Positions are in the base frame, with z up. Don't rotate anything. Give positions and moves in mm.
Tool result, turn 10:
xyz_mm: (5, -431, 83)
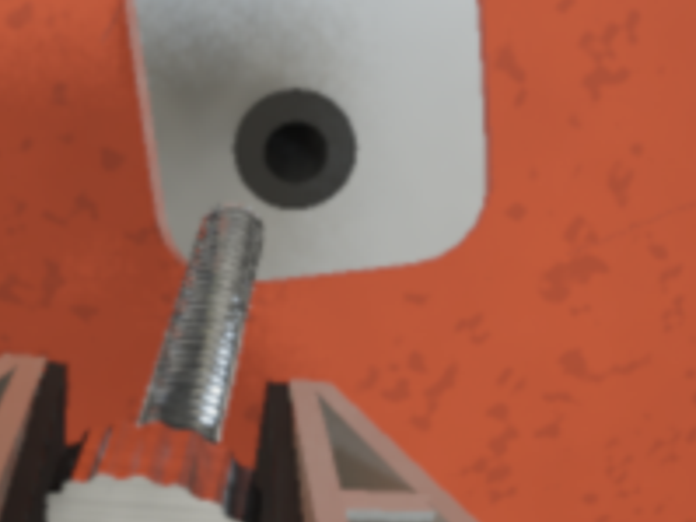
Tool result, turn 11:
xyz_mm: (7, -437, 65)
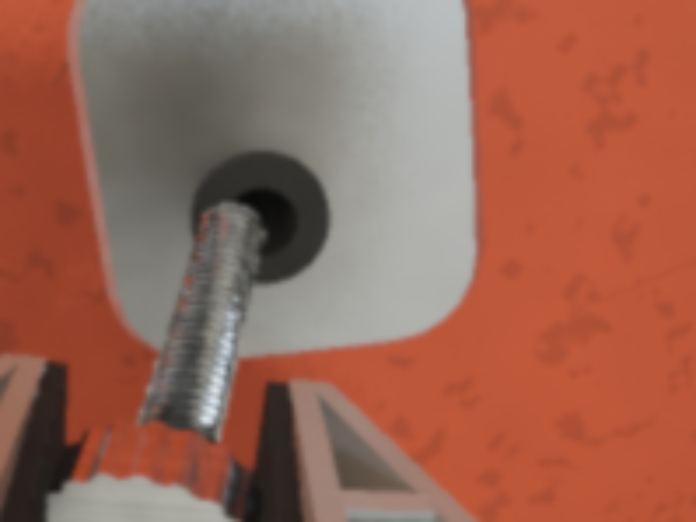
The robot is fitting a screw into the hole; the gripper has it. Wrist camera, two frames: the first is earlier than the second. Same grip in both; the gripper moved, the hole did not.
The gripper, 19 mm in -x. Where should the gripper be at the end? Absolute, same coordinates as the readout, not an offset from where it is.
(-12, -437, 65)
